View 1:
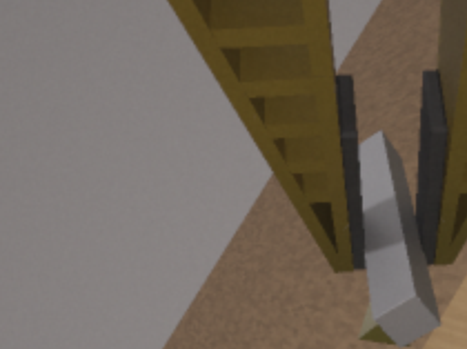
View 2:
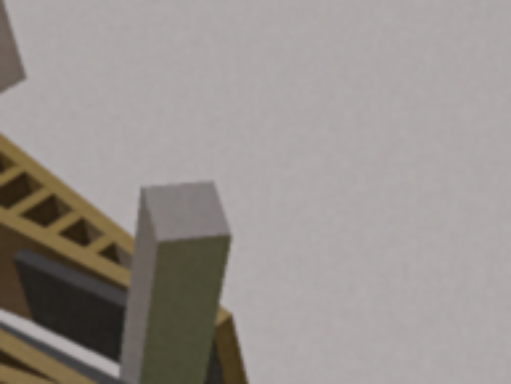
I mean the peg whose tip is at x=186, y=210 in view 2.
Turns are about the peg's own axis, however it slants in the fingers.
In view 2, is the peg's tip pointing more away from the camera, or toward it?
toward
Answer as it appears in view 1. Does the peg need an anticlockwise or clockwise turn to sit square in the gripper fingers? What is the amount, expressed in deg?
32° clockwise
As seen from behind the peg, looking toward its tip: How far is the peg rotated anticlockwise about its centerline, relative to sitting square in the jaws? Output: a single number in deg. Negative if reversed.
32
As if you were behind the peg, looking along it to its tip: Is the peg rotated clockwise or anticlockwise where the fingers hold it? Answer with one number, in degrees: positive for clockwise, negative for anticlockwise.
-32
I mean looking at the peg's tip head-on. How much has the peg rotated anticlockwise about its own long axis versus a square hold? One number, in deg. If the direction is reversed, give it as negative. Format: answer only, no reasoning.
-32
